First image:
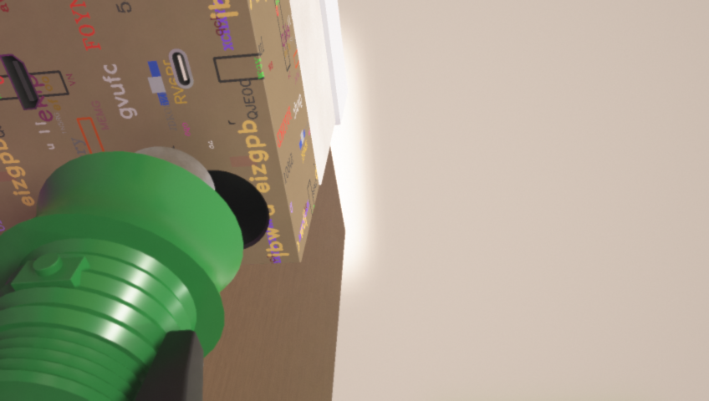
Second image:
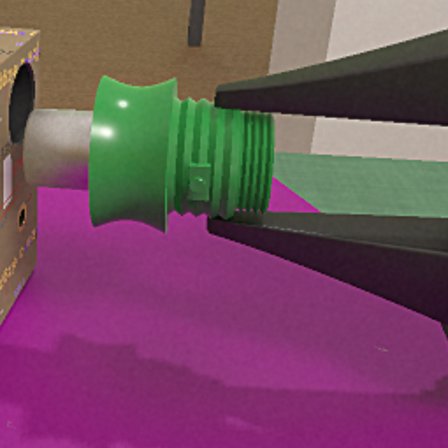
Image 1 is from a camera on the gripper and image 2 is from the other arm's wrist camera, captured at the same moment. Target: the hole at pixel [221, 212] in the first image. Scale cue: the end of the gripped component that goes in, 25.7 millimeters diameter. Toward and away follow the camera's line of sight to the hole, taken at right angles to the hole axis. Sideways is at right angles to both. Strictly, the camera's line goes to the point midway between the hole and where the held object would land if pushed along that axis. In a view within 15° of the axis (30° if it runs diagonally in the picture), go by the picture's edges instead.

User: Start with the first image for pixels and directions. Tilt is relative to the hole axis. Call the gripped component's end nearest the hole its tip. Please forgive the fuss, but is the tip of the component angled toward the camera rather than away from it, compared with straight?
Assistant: Yes
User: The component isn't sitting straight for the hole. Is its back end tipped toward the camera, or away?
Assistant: Away
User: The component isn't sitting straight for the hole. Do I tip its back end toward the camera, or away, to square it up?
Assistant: Toward
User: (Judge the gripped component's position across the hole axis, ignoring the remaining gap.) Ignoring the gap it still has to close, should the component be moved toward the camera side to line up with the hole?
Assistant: No
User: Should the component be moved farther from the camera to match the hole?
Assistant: Yes
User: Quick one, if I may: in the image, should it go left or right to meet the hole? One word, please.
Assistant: right
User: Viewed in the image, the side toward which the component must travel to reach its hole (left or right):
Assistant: Right
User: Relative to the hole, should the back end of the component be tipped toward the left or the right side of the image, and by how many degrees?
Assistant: Toward the left side, 5 degrees
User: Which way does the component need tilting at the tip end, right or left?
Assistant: Right
